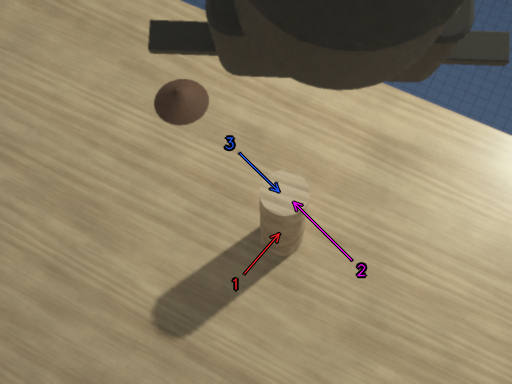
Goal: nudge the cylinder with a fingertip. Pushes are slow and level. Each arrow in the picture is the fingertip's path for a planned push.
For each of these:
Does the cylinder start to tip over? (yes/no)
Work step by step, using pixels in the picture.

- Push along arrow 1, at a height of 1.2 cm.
Center of mass: [283, 215]
Path: [244, 273] to [279, 233]
The push is 1.2 cm up, and the edge of the base is 1.8 cm past the center of mass.
Tipping takes table friction over about 1.5, and most tables have less.
Answer: no
